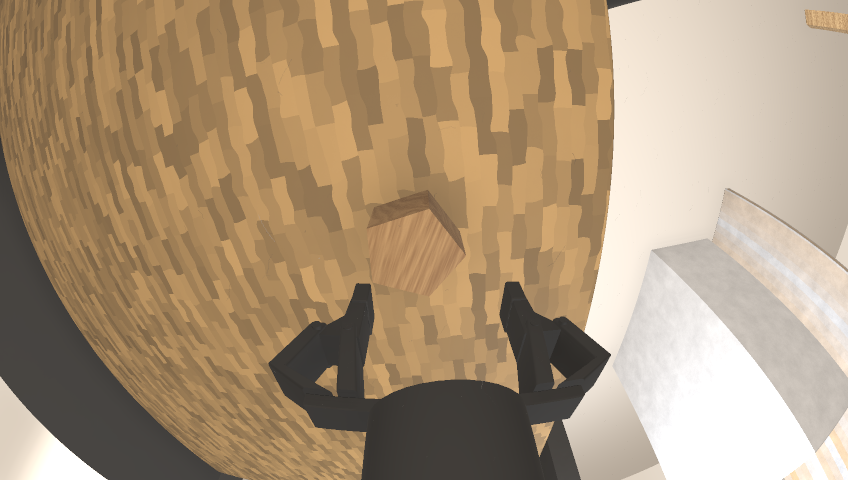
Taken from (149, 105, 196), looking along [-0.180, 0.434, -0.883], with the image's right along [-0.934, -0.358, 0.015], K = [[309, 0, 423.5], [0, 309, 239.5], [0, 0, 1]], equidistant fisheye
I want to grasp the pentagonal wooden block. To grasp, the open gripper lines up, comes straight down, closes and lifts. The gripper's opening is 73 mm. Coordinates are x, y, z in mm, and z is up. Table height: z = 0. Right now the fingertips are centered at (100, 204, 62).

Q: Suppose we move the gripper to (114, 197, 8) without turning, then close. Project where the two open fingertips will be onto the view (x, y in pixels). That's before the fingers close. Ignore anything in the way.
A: (366, 238) and (471, 237)

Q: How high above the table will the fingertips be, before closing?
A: 8 mm

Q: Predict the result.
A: It's held firmly, and lifts cleanly.

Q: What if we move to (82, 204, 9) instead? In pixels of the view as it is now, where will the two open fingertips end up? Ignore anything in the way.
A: (406, 260) and (506, 259)

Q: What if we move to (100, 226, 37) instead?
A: (368, 301) and (477, 300)

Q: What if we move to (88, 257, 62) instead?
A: (370, 361) and (479, 360)

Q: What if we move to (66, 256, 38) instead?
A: (402, 343) and (499, 340)

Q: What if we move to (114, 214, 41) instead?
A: (352, 284) and (468, 284)

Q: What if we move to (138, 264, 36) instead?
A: (308, 320) and (406, 323)

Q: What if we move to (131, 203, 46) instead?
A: (327, 266) and (451, 266)
